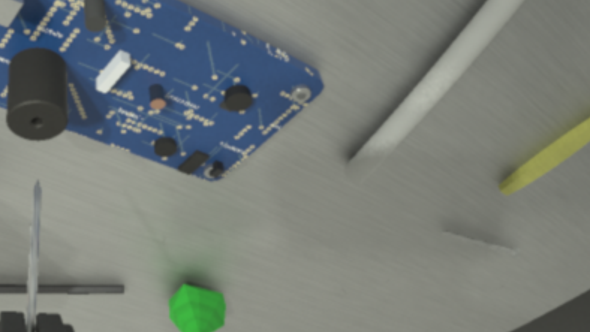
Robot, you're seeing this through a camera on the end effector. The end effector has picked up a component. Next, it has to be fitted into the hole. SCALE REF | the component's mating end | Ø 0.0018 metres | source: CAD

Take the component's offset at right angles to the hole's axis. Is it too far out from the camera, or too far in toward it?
Too far out from the camera, 4.8 mm.

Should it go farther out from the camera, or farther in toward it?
Farther in toward the camera, 4.8 mm.

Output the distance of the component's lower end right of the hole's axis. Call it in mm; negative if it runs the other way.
0.4

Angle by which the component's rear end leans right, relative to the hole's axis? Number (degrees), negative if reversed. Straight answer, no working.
-1

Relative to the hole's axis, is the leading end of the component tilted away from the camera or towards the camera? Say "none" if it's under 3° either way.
none
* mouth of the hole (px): (37, 122)
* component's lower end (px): (37, 179)
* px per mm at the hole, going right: 4.7
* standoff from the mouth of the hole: 11.5 mm
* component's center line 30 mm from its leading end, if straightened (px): (34, 309)
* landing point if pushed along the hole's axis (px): (38, 136)
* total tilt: 1°
